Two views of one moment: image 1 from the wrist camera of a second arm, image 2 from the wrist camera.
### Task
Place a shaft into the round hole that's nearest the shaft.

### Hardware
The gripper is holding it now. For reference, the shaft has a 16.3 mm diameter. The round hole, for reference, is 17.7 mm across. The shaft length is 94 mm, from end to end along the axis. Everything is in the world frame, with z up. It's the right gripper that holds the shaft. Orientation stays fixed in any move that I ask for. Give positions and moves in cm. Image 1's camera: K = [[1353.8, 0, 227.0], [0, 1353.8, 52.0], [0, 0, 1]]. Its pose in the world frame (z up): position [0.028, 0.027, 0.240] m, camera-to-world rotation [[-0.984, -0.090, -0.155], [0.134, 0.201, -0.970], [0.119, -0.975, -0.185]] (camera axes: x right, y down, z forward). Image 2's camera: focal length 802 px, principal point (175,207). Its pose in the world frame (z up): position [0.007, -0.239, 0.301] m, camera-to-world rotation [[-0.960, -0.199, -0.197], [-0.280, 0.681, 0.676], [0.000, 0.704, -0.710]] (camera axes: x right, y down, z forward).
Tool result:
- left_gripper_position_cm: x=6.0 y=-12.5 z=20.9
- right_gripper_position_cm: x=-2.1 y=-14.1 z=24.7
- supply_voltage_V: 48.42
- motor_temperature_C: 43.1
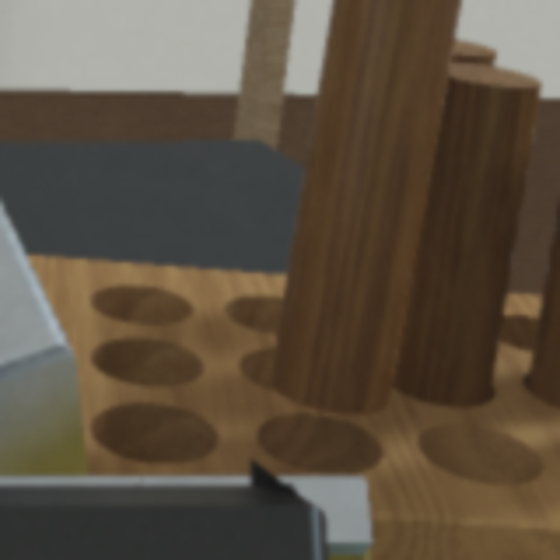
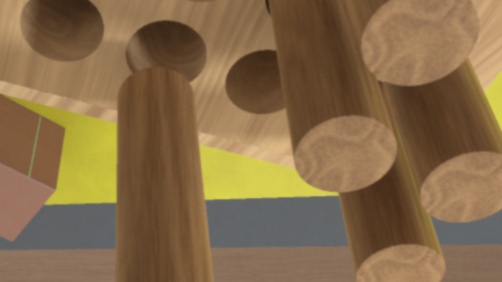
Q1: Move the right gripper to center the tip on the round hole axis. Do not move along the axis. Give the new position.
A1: x=-2.2 y=-14.6 z=24.7
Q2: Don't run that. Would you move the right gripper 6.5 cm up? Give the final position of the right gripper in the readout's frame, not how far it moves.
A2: x=-2.1 y=-14.1 z=31.2
